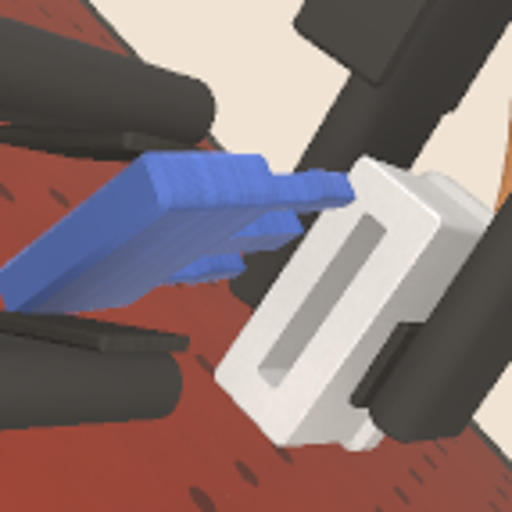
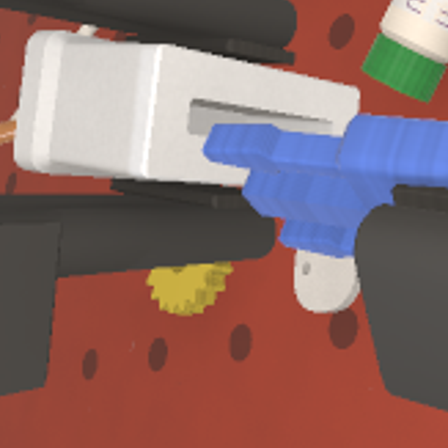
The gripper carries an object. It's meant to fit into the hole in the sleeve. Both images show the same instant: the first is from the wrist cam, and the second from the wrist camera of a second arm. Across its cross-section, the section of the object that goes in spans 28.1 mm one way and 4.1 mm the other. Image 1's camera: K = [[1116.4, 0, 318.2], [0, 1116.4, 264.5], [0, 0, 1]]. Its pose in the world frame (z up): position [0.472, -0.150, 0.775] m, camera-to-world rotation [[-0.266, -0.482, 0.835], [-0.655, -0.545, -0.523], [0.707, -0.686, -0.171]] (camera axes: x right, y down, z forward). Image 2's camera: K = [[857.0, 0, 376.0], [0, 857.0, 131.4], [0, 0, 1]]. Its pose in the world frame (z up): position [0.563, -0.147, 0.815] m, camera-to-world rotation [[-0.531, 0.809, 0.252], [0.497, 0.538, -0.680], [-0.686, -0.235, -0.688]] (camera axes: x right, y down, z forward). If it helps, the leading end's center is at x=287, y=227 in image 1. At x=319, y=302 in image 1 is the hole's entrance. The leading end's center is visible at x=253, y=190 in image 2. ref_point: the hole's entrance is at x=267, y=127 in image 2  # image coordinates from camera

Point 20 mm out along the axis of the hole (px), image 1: x=235, y=291
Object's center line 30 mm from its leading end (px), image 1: x=122, y=238
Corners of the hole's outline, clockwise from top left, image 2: x=190, y=97, x=334, y=121, x=331, y=151, x=186, y=133
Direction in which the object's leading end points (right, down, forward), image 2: [-0.91, -0.09, 0.42]
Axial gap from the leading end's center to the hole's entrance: 4.7 mm
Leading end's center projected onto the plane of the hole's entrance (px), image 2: x=227, y=186
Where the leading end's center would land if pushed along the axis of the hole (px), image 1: x=305, y=231

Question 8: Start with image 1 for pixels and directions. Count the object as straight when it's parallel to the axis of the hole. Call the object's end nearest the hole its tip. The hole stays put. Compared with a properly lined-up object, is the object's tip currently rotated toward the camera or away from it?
The tip is rotated 5.3° toward the camera.

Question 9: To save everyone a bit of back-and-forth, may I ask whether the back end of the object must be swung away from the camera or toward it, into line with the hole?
Toward

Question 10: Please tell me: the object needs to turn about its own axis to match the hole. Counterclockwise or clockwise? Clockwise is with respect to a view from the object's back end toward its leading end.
Counterclockwise

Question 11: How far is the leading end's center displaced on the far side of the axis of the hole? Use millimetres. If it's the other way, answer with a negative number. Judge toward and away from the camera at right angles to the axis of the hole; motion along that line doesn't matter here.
4.4

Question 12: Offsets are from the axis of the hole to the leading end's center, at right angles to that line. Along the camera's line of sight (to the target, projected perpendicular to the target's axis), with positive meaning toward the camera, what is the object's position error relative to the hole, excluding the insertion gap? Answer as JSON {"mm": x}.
{"mm": -4.4}

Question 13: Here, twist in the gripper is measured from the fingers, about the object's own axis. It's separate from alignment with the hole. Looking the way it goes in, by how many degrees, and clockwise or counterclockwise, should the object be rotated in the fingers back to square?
It should be rotated 30.1° clockwise back to square.

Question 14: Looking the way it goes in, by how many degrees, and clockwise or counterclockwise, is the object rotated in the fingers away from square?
It's rotated 30.1° counterclockwise away from square.

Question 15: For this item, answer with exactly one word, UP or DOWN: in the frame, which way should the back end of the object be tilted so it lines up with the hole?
UP

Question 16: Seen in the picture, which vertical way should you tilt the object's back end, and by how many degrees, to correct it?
Up, 10.3°

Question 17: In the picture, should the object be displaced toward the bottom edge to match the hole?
Yes

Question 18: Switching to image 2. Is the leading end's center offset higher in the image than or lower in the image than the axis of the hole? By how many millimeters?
Lower, 8.5 mm
